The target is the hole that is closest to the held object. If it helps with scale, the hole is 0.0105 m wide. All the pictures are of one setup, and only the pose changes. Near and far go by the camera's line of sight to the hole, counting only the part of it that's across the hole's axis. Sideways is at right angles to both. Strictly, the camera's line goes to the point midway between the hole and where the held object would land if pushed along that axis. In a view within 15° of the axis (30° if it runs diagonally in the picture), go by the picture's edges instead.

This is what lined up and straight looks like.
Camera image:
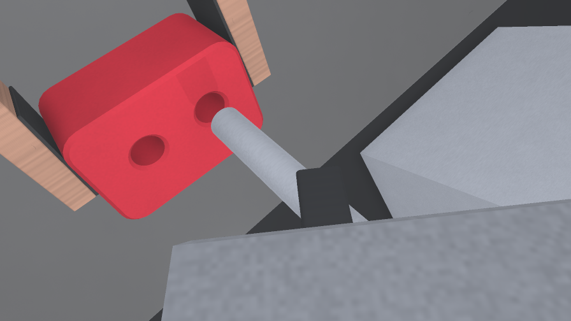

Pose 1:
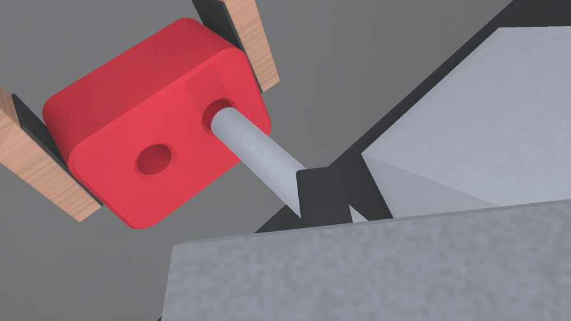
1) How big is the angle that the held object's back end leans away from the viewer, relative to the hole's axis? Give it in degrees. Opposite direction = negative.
0
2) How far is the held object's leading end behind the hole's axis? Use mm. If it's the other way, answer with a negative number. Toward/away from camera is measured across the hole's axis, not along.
0
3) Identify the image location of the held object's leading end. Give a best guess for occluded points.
[223, 120]
